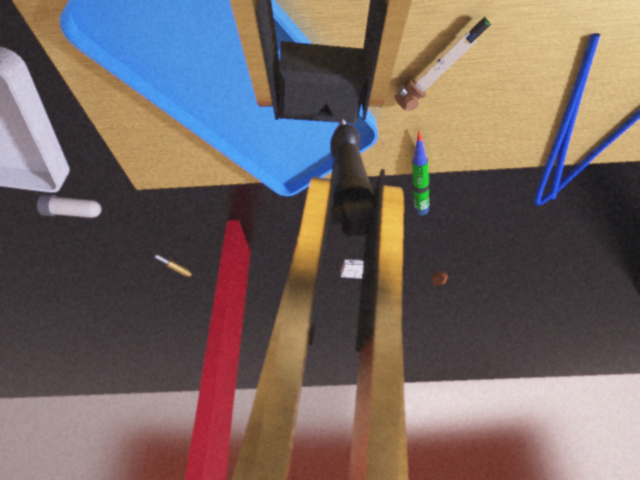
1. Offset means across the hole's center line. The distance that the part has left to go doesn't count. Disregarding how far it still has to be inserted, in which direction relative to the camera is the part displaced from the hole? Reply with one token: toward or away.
away
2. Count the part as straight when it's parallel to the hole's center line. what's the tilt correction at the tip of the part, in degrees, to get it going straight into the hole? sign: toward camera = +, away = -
+7°
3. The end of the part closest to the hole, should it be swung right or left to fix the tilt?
It should be swung right.
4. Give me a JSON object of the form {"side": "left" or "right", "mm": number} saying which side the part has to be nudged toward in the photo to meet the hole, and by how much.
{"side": "left", "mm": 5.5}
